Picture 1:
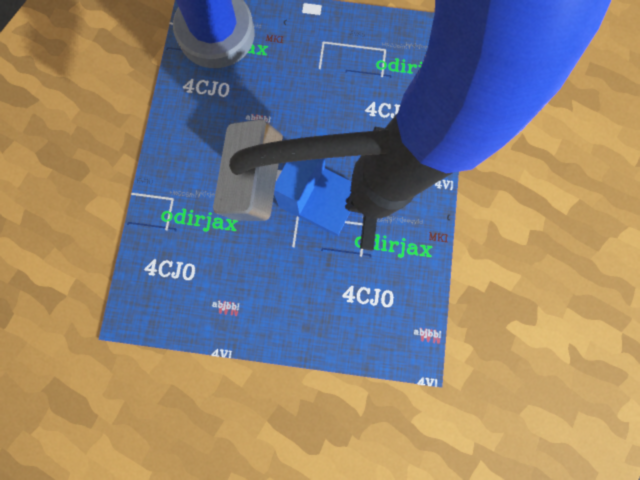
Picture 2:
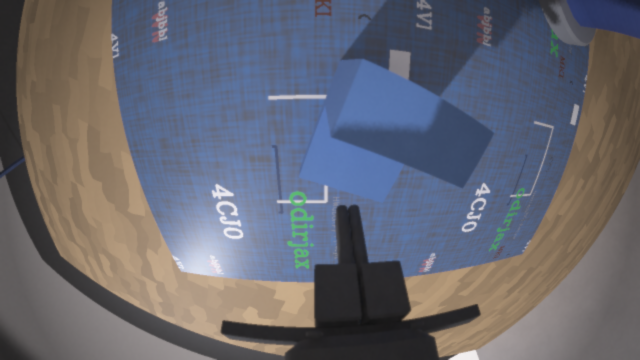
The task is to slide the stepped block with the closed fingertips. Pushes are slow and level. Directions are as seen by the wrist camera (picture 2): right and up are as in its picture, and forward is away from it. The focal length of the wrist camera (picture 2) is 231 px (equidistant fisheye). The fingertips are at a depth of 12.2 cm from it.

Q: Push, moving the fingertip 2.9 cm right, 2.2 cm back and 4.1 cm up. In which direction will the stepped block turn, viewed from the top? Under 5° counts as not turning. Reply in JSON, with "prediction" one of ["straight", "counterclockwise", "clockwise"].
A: {"prediction": "counterclockwise"}
